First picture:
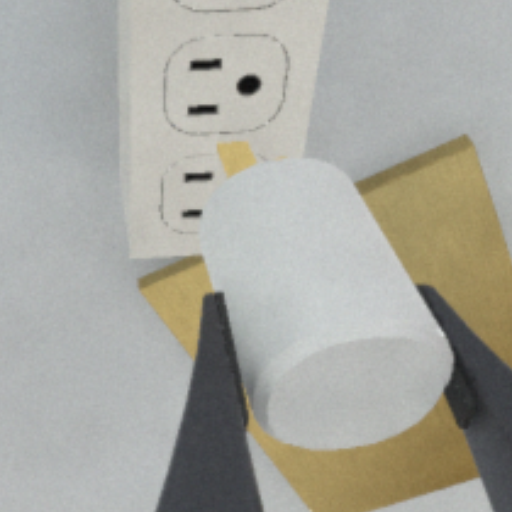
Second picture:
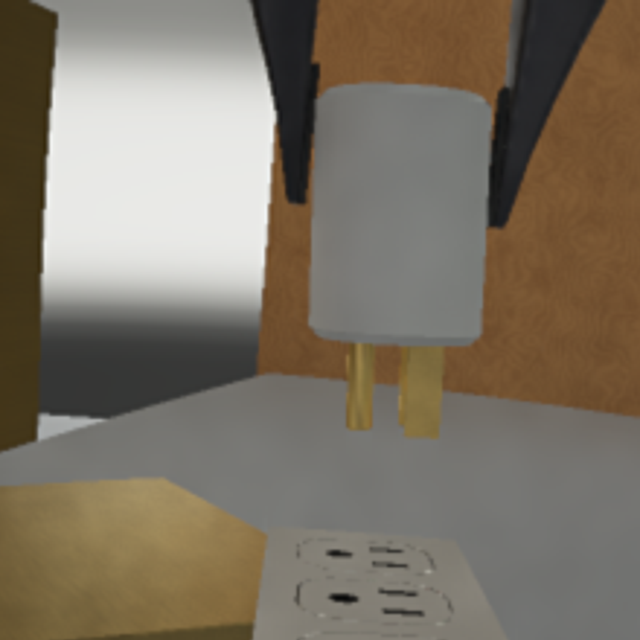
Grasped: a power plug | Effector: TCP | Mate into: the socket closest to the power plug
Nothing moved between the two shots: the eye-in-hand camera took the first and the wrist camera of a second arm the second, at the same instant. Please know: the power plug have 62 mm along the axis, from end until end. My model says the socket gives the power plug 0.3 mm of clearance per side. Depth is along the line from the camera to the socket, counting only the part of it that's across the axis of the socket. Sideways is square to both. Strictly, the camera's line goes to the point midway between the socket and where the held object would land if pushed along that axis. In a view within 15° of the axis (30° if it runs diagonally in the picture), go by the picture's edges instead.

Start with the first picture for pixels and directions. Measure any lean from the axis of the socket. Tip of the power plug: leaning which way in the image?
Left
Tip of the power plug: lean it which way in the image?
Right
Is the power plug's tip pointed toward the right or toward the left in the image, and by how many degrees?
Toward the left, 3°
